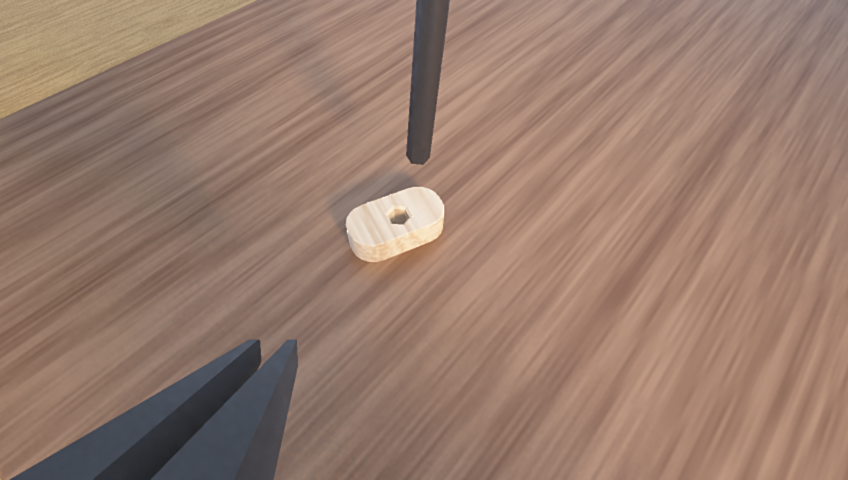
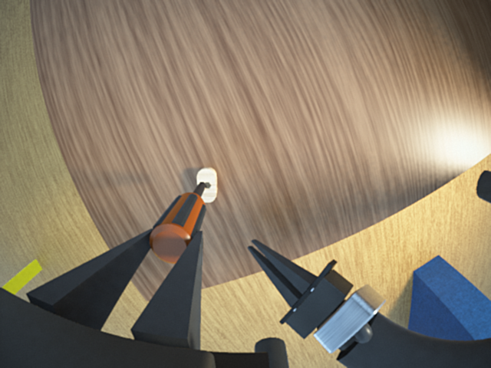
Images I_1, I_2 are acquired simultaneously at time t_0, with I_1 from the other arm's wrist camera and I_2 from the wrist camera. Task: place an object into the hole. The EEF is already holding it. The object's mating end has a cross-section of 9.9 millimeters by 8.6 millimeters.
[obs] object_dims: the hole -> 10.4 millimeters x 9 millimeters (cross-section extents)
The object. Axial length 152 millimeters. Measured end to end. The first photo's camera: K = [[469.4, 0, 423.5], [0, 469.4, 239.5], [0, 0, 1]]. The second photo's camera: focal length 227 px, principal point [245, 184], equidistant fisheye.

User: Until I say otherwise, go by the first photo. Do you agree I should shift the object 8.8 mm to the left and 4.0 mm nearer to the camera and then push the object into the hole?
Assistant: Not yet. Swing the object's rear end 3° to the left and 2° further from the camera, pivoting on its leading end. Then make that move, and guide it straight in.
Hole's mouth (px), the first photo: [398, 215]
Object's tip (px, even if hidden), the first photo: [417, 157]
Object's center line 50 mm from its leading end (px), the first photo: [428, 49]
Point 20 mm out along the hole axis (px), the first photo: [397, 185]
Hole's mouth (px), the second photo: [207, 185]
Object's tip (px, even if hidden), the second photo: [202, 185]
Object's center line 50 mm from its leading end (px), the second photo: [195, 196]
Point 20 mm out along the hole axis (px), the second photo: [204, 189]
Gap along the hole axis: 32.6 mm
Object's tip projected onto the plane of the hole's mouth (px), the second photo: [206, 178]
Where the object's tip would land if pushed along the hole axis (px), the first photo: [417, 208]
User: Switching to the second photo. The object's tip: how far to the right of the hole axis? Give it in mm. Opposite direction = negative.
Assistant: 0.0
